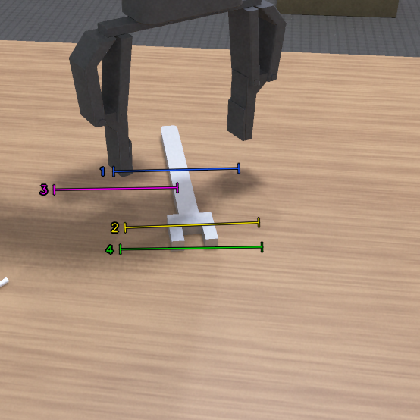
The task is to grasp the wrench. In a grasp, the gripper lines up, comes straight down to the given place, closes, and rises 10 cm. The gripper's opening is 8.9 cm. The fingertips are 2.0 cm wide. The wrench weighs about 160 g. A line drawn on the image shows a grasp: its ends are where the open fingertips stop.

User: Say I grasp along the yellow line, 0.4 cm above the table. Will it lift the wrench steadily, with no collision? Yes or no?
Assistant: Yes
